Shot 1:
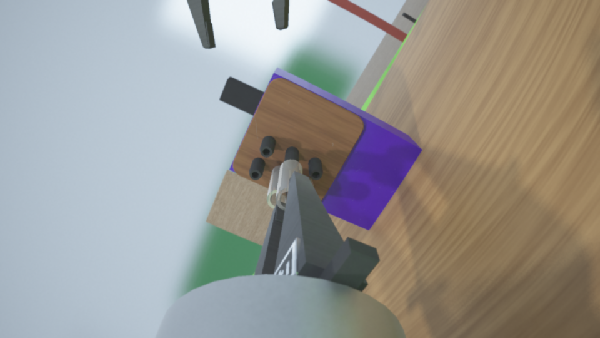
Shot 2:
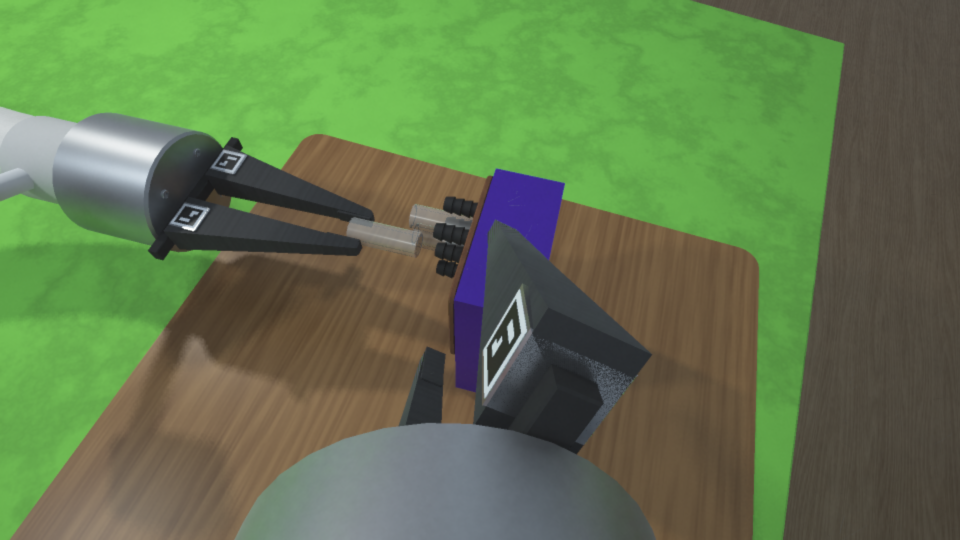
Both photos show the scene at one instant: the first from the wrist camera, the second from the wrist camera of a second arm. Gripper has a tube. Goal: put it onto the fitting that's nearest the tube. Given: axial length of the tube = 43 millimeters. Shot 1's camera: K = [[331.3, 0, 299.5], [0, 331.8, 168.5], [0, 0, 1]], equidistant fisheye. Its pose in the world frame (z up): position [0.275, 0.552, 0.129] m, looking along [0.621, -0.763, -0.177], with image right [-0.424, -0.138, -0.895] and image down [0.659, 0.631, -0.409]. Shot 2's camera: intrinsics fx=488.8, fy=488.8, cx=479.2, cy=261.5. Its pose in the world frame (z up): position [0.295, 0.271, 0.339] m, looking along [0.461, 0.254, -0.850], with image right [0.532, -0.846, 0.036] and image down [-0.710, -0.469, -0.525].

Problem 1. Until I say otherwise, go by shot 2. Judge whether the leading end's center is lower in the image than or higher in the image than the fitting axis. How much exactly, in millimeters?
0 mm

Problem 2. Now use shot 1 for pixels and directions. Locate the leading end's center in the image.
(291, 169)

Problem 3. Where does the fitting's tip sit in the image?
(291, 163)

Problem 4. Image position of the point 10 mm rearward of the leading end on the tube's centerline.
(290, 175)

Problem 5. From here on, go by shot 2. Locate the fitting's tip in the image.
(436, 249)

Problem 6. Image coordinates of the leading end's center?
(419, 245)

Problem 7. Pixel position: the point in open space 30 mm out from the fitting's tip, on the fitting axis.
(388, 238)

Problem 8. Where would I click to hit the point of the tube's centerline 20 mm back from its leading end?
(387, 238)

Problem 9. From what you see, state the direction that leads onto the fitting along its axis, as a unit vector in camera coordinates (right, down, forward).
[0.97, 0.23, -0.10]

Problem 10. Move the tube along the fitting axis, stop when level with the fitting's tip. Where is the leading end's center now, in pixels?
(436, 249)

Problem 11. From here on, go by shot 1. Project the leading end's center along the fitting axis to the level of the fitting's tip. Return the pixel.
(291, 163)

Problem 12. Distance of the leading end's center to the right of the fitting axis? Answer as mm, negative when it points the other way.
0
